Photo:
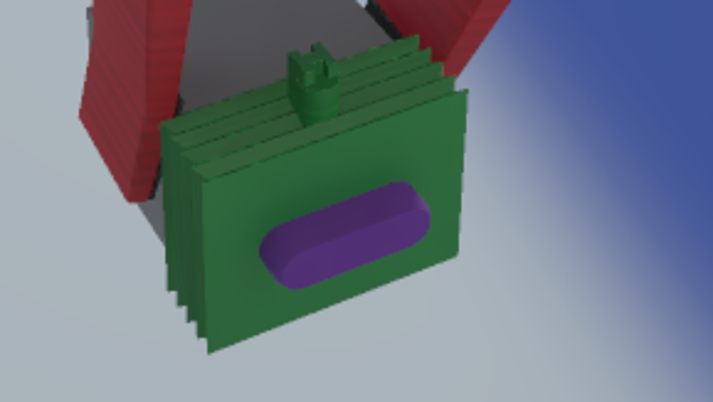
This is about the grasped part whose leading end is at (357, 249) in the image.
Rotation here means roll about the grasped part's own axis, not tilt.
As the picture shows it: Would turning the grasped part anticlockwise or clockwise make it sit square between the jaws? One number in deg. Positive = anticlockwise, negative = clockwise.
-15

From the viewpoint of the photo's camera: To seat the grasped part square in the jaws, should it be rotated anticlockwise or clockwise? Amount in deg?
15° clockwise

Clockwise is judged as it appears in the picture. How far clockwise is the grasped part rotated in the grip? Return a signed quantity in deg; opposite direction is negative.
-15

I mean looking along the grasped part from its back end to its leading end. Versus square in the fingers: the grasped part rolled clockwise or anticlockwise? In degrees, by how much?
15° clockwise
